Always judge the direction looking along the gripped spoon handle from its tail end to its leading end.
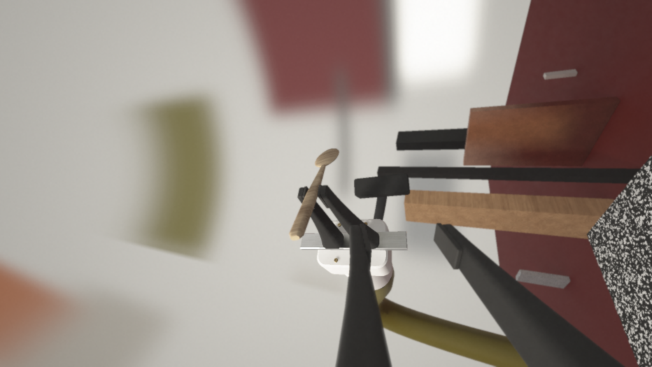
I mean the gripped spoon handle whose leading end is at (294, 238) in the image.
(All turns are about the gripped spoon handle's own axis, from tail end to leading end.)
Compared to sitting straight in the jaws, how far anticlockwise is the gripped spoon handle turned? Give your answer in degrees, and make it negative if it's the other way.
-8
